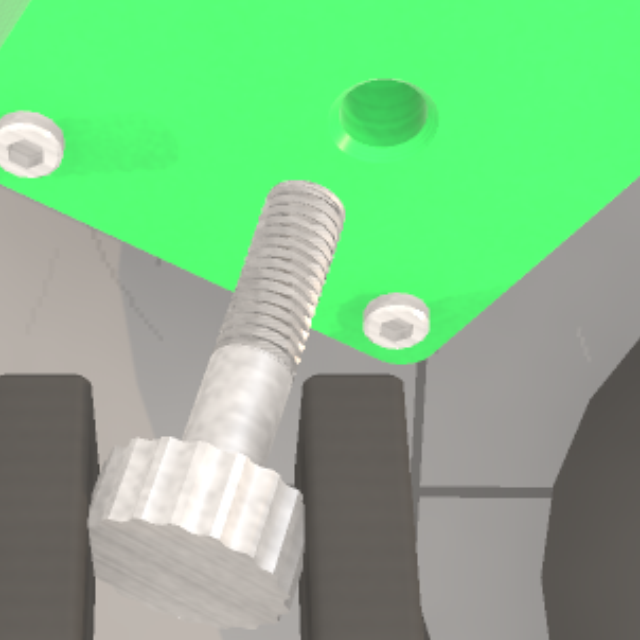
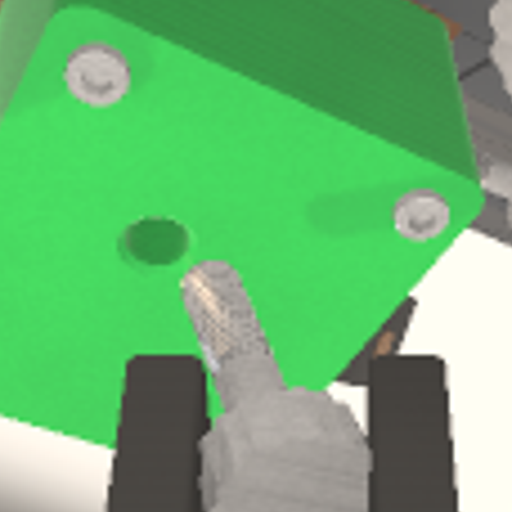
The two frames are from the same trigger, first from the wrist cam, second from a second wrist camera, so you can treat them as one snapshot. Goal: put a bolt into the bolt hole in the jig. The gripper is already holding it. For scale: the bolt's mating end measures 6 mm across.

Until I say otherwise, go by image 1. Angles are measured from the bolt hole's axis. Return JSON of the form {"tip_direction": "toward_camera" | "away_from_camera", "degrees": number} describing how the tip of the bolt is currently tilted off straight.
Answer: {"tip_direction": "toward_camera", "degrees": 7.0}
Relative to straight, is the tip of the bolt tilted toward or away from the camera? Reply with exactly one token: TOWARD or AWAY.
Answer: TOWARD
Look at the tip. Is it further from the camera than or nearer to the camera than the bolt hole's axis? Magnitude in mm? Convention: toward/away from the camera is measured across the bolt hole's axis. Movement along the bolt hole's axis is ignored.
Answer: 1 mm further
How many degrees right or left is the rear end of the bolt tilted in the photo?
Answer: 13.4° left.
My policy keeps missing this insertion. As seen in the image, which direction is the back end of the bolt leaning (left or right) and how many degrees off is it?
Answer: Left, 13.4 degrees
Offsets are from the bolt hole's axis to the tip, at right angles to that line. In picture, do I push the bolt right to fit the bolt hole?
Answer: Yes
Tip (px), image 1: [307, 205]
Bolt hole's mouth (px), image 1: [383, 121]
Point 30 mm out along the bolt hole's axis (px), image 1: [381, 447]
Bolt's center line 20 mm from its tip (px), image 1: [228, 437]
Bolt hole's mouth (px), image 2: [157, 247]
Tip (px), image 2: [209, 284]
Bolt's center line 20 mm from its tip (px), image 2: [263, 417]
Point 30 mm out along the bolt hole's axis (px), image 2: [154, 484]
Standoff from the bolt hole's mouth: 7 mm
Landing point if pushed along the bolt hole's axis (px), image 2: [208, 232]
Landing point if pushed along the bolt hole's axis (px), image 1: [310, 135]
